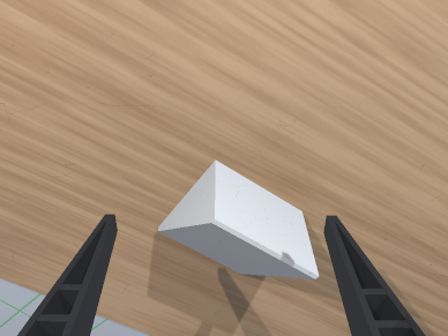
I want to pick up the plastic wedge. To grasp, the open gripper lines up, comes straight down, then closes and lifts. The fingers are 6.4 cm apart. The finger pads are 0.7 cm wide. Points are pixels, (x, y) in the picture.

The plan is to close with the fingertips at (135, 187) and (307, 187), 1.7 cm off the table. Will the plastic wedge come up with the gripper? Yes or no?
No
